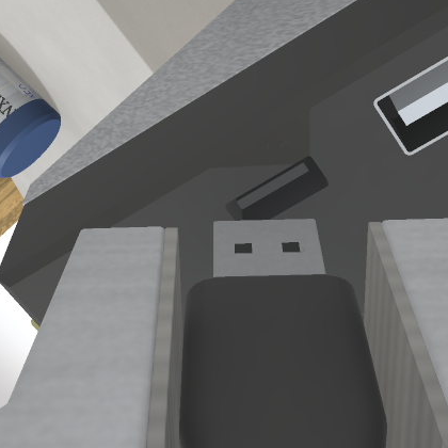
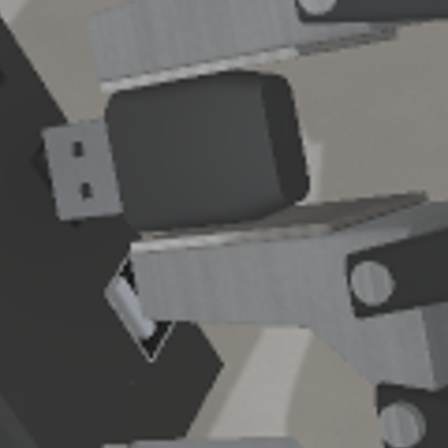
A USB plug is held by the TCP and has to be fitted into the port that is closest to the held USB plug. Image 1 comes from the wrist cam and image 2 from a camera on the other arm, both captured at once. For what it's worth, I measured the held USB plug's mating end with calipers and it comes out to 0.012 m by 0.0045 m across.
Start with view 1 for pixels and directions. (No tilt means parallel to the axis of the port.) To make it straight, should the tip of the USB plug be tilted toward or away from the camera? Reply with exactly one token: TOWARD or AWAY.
AWAY
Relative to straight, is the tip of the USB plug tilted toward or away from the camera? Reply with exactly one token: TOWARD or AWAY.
TOWARD
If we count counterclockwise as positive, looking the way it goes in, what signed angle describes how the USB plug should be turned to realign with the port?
32°
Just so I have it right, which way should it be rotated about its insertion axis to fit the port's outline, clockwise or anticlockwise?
Anticlockwise
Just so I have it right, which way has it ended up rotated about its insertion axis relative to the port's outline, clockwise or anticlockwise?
Clockwise
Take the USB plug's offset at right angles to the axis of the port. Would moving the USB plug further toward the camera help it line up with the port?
Yes
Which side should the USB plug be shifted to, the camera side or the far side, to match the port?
The camera side, 3.2 mm.
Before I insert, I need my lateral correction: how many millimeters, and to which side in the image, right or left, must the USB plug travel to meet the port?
2.1 mm, right
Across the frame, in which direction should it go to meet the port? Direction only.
right
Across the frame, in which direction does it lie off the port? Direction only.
left
